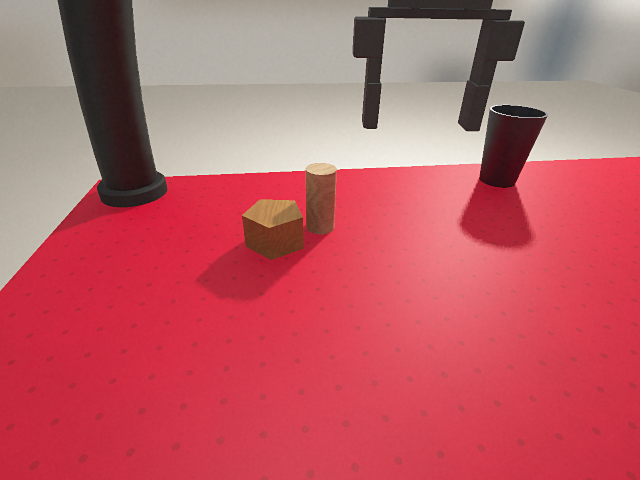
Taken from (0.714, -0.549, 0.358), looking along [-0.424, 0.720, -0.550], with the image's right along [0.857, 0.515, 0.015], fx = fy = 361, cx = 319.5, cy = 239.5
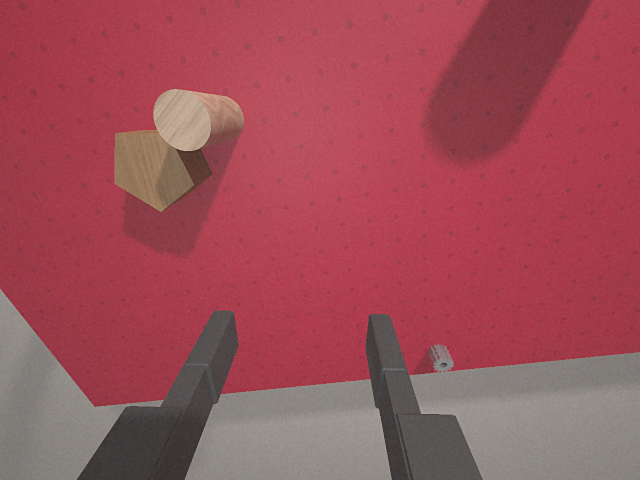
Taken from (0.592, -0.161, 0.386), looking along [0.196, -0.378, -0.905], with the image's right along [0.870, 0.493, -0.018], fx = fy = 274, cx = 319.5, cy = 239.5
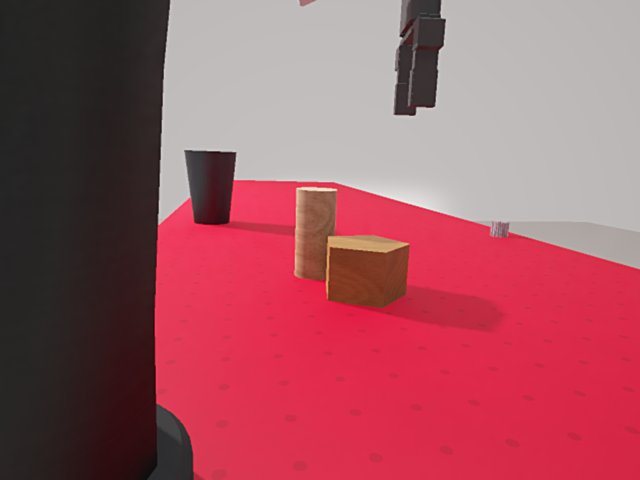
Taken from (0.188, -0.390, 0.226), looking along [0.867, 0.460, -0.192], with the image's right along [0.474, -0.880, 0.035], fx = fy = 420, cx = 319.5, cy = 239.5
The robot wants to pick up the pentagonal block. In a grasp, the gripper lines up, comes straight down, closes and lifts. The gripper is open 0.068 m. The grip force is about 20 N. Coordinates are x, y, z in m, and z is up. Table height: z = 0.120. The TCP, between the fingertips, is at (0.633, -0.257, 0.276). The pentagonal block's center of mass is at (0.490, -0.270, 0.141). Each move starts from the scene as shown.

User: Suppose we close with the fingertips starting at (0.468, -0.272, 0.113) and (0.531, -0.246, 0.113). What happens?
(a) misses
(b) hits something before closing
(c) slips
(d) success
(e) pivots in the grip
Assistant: b

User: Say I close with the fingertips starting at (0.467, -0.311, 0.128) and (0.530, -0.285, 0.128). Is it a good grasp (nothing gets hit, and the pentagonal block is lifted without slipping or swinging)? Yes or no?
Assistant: No

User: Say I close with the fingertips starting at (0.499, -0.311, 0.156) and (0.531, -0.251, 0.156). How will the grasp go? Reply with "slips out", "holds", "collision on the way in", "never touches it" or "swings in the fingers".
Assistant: holds

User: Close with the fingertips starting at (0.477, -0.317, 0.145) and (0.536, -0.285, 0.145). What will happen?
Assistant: It slips out as the fingers close.

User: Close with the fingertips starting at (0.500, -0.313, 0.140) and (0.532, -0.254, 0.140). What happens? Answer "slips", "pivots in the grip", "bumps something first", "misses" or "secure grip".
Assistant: secure grip

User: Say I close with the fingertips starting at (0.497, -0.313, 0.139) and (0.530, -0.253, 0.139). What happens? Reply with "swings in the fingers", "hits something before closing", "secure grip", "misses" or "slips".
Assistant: secure grip

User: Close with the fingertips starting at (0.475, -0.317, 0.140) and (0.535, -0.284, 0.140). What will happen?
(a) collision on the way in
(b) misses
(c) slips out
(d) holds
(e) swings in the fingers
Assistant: c

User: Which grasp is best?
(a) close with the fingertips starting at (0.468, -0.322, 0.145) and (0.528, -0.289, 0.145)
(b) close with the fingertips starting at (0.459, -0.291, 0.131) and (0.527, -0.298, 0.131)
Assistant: (b)

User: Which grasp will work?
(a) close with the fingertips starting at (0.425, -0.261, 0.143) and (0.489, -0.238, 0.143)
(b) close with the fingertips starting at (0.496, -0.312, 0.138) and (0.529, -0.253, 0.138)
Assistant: (b)

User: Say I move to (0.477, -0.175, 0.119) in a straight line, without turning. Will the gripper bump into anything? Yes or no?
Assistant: Yes

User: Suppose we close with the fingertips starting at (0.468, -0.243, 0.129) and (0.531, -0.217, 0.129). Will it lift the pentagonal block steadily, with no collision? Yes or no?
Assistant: No

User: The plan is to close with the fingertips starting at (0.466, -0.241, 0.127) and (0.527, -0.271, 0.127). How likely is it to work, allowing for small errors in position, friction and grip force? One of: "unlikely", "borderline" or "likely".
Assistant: borderline

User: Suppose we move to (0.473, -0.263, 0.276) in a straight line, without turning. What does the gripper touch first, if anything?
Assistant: Nothing

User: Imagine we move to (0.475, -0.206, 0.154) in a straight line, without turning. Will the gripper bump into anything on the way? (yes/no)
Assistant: yes
